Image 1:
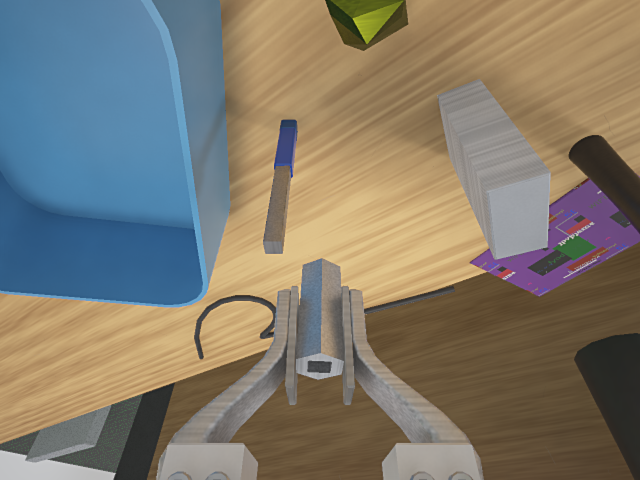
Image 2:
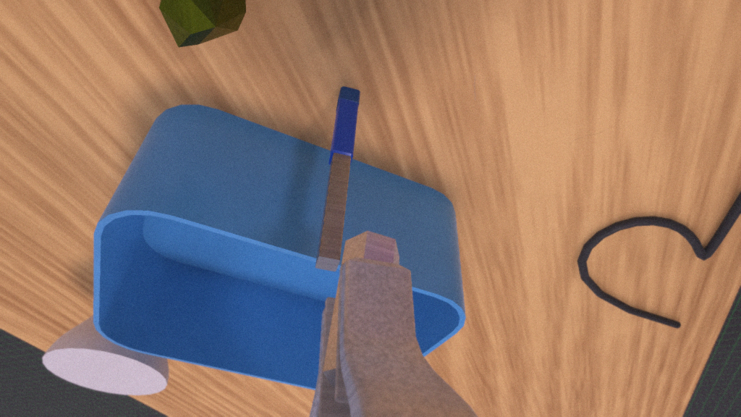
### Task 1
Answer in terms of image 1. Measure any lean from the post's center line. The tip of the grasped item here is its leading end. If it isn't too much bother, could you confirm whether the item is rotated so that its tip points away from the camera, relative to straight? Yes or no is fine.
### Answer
Yes
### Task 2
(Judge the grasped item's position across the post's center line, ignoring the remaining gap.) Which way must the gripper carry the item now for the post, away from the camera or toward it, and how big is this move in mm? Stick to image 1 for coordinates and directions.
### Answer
Toward the camera, 7.6 mm.
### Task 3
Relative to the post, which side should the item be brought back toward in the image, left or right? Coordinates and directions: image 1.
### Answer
Left
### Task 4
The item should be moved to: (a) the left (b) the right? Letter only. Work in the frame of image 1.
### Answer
a
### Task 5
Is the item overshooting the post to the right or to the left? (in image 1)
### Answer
right
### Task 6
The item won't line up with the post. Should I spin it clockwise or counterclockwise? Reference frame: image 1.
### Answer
Spin it 5° counterclockwise.
